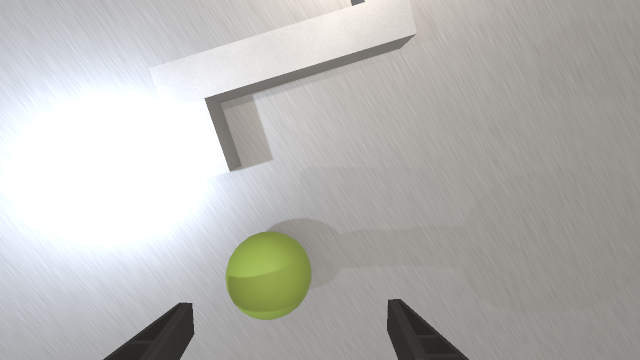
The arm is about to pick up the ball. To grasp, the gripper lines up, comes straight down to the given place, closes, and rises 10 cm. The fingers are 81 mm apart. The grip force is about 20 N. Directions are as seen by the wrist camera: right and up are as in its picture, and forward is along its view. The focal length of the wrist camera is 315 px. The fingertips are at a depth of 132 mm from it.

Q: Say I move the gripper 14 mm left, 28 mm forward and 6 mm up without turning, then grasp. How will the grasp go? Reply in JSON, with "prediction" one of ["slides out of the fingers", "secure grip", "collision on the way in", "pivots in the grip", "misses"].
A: {"prediction": "secure grip"}

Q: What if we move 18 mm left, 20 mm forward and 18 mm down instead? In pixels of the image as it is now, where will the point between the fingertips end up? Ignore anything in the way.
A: [258, 334]

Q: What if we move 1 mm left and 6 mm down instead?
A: [288, 329]
